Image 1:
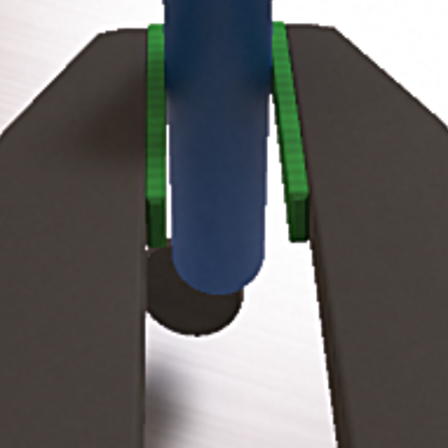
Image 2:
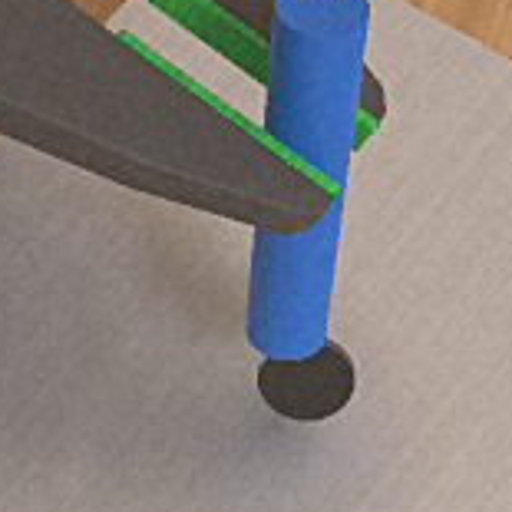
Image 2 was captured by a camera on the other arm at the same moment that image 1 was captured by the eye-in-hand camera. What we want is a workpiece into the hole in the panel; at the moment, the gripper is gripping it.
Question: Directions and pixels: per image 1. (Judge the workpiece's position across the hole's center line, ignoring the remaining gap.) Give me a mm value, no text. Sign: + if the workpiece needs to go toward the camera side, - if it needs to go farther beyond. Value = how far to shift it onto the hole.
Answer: -2
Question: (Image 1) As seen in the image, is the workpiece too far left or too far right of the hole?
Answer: Too far right
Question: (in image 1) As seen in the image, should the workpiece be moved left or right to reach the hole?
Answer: Left
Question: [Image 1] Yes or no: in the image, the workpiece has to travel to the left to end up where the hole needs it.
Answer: Yes
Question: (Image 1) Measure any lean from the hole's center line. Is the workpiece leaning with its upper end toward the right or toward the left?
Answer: Its upper end is leaning toward the left.
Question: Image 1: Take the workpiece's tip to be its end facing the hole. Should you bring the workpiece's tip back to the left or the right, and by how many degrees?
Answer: The left, 12°
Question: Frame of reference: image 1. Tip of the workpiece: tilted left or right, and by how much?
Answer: Right by 12°
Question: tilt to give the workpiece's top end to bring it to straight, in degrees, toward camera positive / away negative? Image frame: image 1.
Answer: -6°
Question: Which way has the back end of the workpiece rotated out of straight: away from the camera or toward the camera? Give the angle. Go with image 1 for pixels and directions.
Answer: Toward the camera, 6°
